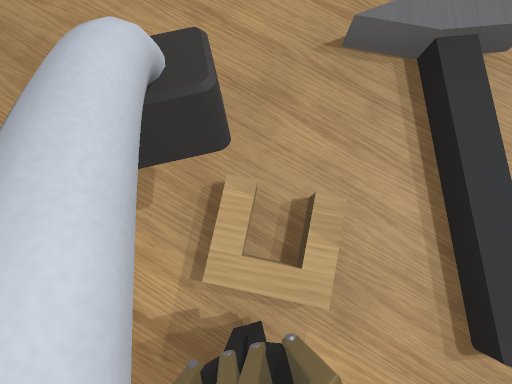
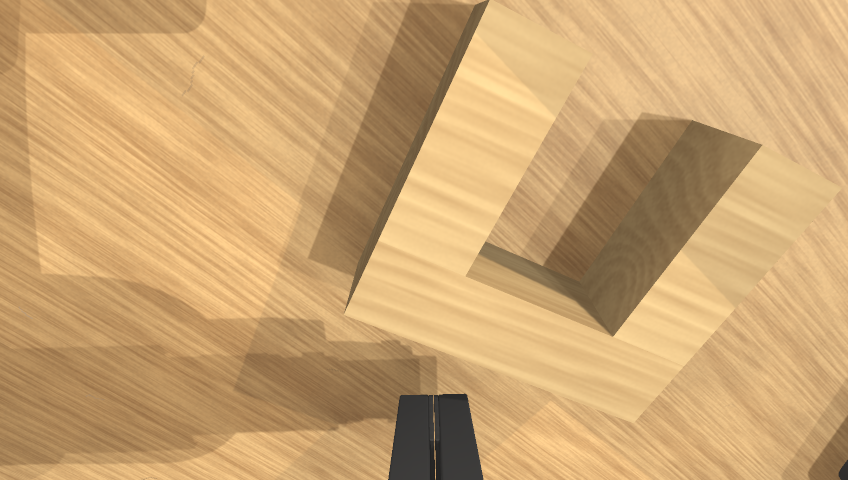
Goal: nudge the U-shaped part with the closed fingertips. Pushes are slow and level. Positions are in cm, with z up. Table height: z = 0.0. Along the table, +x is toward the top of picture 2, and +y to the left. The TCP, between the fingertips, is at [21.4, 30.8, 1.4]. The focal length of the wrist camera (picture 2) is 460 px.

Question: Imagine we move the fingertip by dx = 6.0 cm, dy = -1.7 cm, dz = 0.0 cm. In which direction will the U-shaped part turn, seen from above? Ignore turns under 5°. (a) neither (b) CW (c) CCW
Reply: b

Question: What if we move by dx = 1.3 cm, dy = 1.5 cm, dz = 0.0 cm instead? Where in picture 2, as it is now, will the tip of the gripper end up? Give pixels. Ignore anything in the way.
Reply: [373, 387]

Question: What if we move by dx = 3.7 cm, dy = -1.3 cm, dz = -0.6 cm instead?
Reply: [488, 293]
